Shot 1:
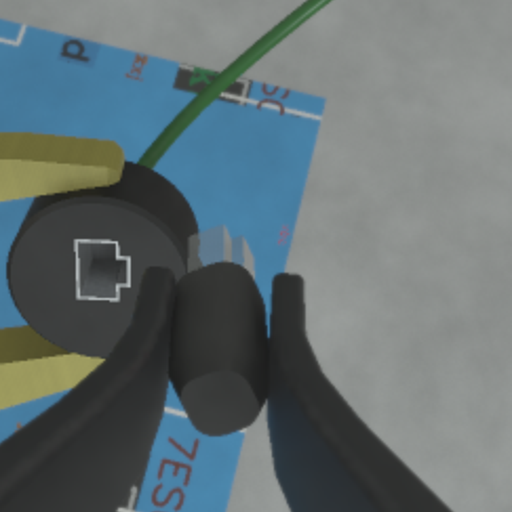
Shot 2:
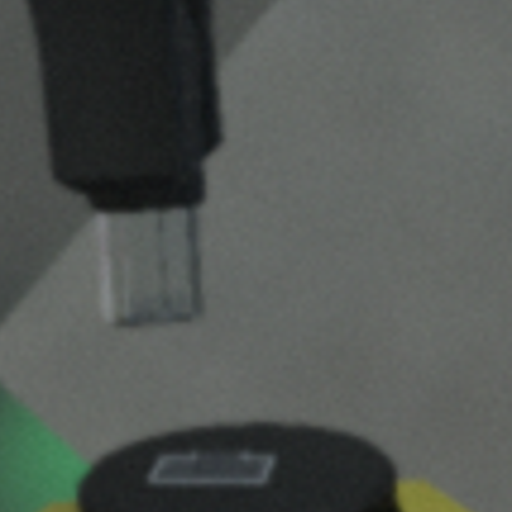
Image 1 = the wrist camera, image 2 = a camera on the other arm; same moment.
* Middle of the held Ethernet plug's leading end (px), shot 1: x=219, y=256
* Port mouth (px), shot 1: x=97, y=270
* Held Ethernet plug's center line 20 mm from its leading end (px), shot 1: x=219, y=317
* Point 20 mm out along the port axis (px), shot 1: x=79, y=327
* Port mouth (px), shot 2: x=211, y=470
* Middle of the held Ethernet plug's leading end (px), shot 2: x=153, y=320
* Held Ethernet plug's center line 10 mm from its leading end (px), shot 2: x=148, y=244
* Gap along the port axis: 1.2 cm
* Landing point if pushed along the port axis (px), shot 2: x=159, y=407
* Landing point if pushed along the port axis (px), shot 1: x=222, y=225

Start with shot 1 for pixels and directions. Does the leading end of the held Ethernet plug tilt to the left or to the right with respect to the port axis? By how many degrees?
Left, 3°

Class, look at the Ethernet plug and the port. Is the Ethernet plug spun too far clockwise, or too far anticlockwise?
anticlockwise

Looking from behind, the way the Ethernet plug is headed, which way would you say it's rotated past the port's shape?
Counterclockwise.

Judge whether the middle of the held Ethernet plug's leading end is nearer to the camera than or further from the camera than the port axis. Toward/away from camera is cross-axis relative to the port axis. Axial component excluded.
Nearer

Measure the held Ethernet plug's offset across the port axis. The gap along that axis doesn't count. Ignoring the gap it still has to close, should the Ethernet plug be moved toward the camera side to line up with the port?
No
